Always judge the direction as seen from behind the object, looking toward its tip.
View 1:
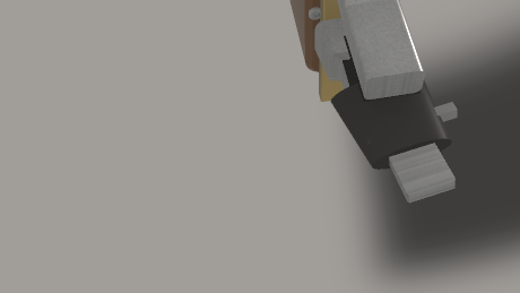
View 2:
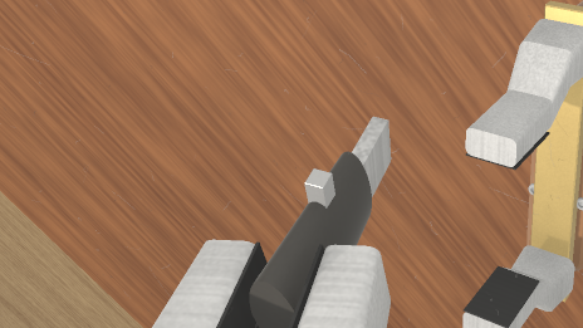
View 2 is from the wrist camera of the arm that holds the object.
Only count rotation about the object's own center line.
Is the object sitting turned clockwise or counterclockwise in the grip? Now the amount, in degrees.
Clockwise, 6 deg
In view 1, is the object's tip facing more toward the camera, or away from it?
Toward
